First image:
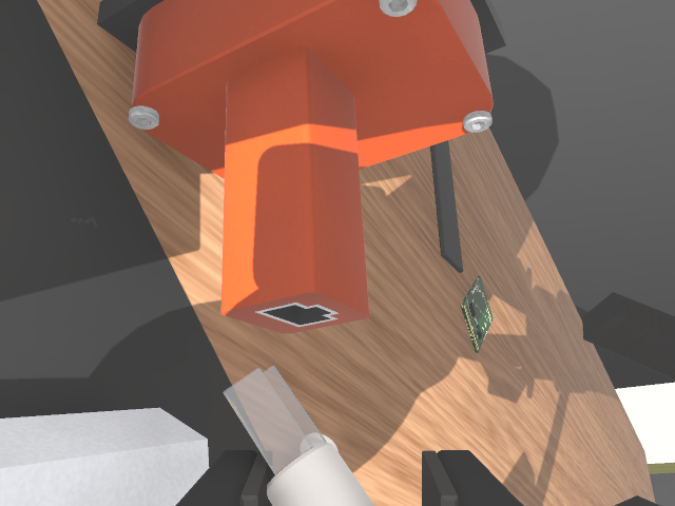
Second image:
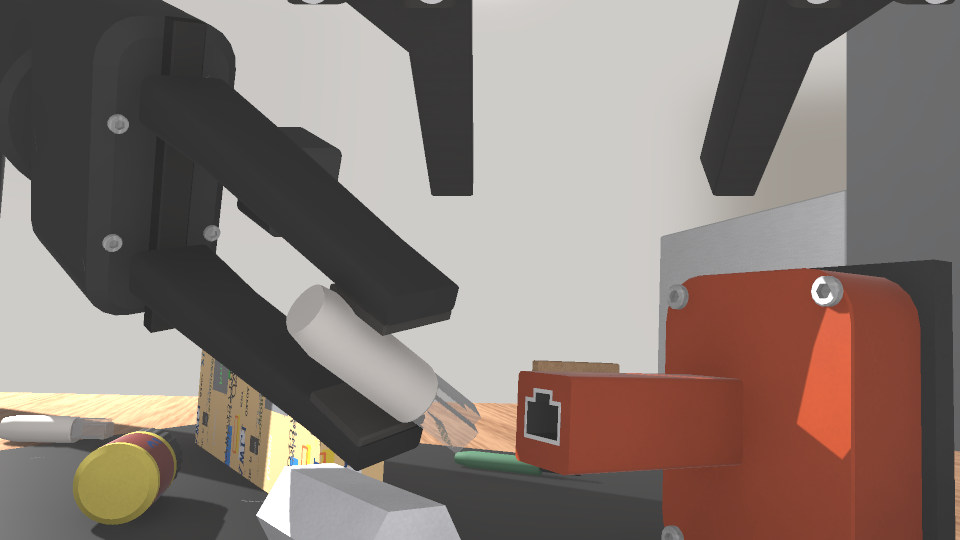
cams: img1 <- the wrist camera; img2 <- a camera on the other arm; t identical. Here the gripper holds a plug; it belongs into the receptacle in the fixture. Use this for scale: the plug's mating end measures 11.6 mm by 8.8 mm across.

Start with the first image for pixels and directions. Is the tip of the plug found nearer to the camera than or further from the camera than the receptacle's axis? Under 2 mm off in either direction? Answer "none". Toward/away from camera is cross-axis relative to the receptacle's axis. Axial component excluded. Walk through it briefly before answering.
The first image: tip at (247, 388), receptacle at (297, 315)
The second image: tip at (460, 428), receptacle at (541, 420)
Let g be the gap along the axis, d the offset away from the first image's camera, and s the offset to the right in the first image
s ≈ -8.9 mm
In the first image it looks 11.5 mm out along the axis: 0.96 g + 0.27 d + 0.01 s = 11.5
In the second image it looks 1.4 mm across the axis (down is positive): 0.69 d - 0.73 s = 1.4
Solving: g = 14.1 mm, d = -7.4 mm
Final answer: Nearer

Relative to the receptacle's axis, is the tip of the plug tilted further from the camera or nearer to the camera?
Further

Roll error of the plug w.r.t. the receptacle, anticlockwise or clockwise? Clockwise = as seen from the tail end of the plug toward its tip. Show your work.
Across its tip, its midline runs from (223, 404) to (269, 372)
Matched to the receptacle, that would run from (229, 405) to (264, 370)
So it's rolled about 30° clockwise
Final answer: Clockwise

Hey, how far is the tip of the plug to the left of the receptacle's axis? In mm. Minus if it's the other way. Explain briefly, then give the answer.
Tip at (247, 388), receptacle at (297, 315)
Gap along the axis ≈ 14.1 mm
Pushed straight in, it lands at (247, 305)
Its miss has a component of 50.0 px to the left
Scale that way ≈ 5.65 px/mm
Offset = 50.0 / 5.65 = 8.8 mm
Final answer: 8.8
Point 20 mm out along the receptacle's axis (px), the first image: (300, 427)
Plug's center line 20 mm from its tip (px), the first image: (317, 495)
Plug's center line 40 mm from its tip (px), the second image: (330, 328)
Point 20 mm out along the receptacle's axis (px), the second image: (460, 421)
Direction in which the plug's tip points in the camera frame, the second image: [0.62, 0.59, 0.52]
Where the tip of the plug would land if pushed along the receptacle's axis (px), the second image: (514, 426)
